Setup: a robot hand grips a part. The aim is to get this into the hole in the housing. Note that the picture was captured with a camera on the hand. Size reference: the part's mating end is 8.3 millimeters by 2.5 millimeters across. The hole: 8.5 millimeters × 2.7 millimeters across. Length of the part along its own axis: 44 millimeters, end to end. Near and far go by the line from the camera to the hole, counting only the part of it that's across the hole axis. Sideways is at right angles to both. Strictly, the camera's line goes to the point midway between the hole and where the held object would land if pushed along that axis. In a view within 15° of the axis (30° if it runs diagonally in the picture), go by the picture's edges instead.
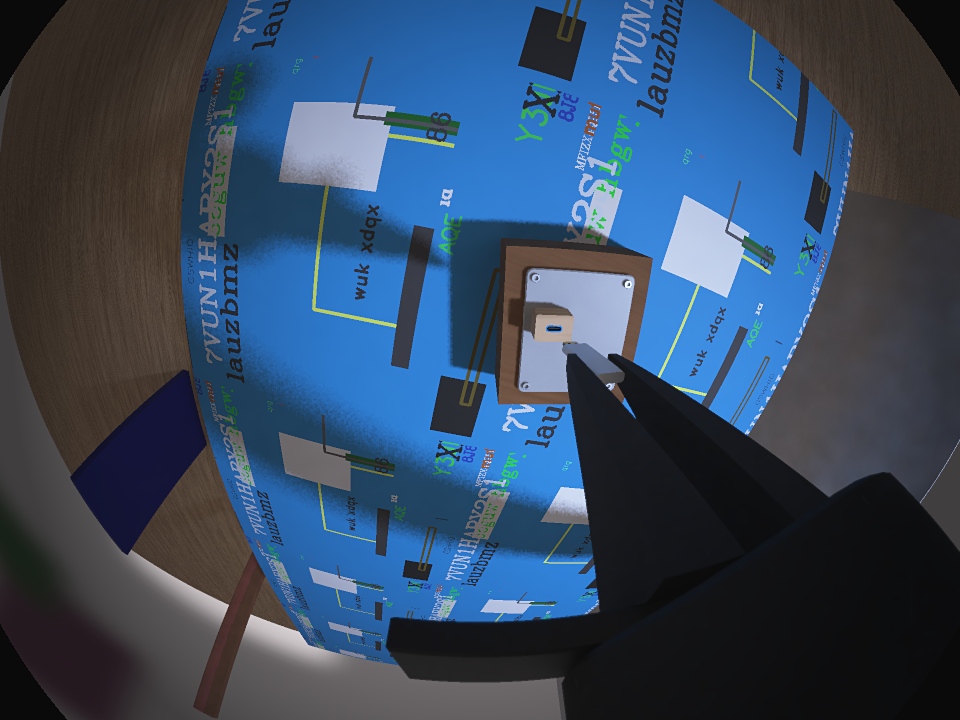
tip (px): (569, 343)
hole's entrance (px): (554, 328)
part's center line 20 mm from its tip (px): (586, 357)
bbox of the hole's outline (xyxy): [547, 326, 561, 331]
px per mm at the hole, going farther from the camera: 1.6
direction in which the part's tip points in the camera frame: [-0.14, -0.35, 0.92]
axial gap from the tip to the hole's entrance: 25.1 mm
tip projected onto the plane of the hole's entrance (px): (558, 326)

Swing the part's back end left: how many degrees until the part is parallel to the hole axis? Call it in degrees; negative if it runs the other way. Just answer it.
+9

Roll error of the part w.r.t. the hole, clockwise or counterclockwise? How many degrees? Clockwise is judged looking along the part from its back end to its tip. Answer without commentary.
1° counterclockwise
